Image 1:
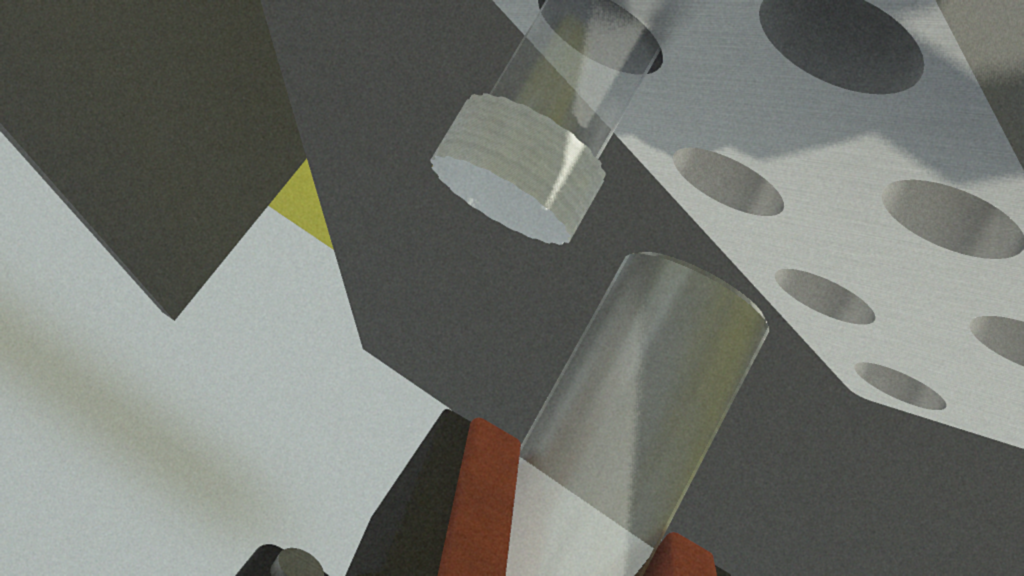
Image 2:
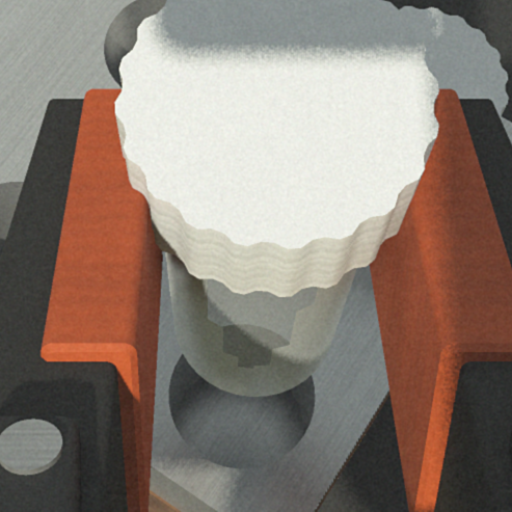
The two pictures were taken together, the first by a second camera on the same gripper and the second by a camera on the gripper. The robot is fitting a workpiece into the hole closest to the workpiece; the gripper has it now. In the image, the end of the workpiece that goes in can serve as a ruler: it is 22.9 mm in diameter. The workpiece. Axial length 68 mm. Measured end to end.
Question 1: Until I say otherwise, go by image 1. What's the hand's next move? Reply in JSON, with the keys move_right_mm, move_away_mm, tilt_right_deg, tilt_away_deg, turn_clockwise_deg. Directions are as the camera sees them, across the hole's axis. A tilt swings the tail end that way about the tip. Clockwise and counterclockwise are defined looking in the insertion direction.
{"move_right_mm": 1.0, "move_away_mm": -0.3, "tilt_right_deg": 0, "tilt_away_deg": 0, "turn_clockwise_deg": 0}
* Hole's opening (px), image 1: [839, 42]
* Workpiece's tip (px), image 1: [698, 290]
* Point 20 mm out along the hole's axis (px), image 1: [780, 151]
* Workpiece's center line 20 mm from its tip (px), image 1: [633, 412]
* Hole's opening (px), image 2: [241, 394]
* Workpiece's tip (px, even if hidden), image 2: [254, 319]
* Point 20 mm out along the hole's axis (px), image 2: [244, 366]
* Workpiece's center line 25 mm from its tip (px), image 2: [260, 259]
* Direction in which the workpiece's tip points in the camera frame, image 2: [0.00, 0.38, 0.93]
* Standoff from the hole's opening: 44 mm
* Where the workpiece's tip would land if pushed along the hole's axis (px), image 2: [246, 391]
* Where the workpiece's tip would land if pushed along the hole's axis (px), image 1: [832, 40]
